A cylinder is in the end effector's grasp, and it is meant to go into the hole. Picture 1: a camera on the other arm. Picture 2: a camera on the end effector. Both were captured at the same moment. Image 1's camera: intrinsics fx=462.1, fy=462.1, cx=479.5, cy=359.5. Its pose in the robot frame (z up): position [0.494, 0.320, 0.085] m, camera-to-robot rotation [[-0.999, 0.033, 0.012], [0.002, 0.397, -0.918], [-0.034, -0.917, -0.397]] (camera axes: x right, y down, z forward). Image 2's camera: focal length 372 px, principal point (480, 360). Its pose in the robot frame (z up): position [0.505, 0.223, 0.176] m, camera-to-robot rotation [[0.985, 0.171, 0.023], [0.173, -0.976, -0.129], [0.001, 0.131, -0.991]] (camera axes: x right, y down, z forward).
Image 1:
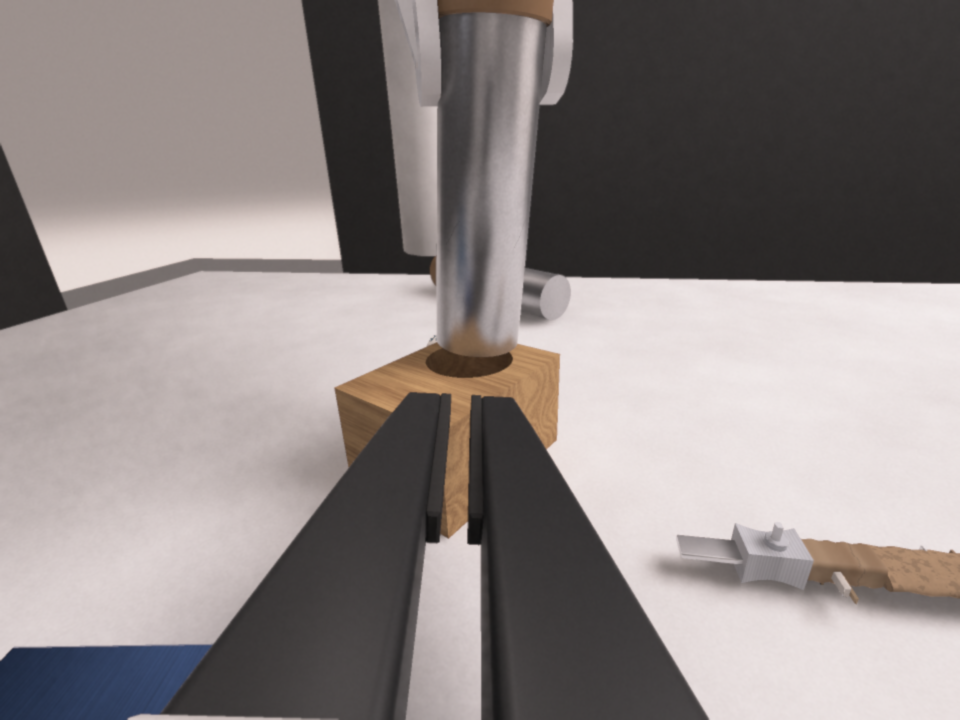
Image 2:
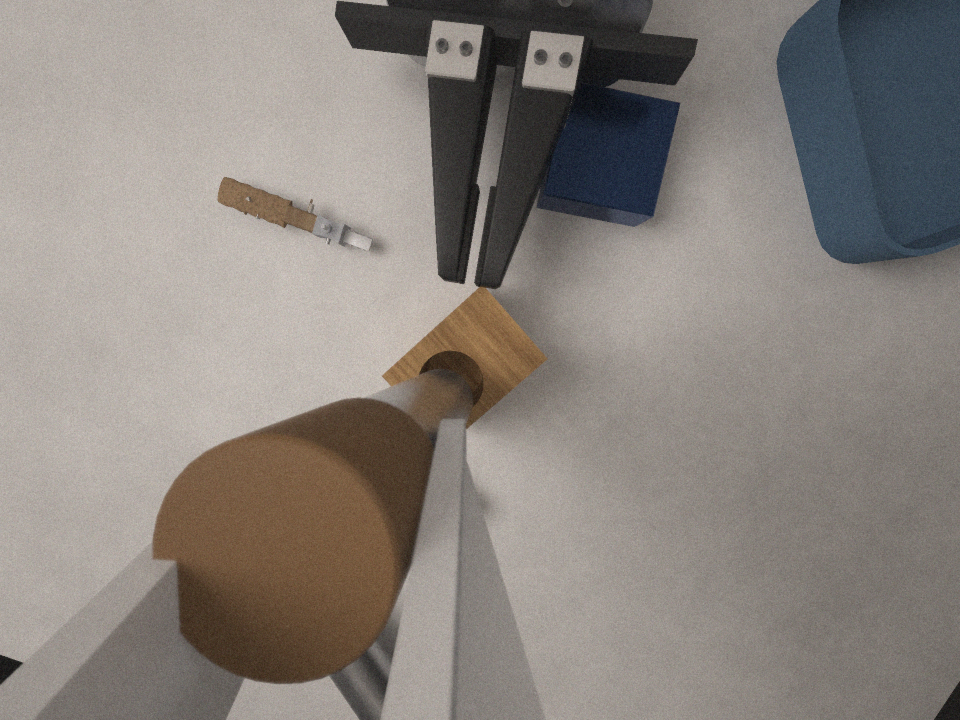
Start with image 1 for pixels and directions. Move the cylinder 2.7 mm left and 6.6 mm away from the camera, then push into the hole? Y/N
No. That move goes the wrong way. Swing the cylinder's tail end 5 degrees left and 4 degrees away from the camera, pivoting on its tip. Move the cylinder 2.7 mm left and 6.6 mm towards the camera. Then guide it straight in.
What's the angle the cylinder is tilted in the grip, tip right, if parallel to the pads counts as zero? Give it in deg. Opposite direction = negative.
-4
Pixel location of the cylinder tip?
(477, 338)
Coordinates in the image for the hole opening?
(469, 359)
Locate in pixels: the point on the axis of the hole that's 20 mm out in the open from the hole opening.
(466, 294)
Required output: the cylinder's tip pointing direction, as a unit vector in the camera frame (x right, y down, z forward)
[-0.05, 0.89, 0.45]
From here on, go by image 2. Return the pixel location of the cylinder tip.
(440, 400)
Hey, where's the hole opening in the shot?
(450, 383)
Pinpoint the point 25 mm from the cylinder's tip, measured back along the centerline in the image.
(427, 413)
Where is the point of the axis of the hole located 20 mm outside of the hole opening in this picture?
(446, 394)
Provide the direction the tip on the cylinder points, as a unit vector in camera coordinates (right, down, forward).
[0.07, -0.06, 1.00]
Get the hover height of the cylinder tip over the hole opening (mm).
3.9
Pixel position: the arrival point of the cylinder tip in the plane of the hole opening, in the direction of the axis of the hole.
(441, 398)
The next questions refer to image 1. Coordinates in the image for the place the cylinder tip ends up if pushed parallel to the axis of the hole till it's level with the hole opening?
(477, 350)
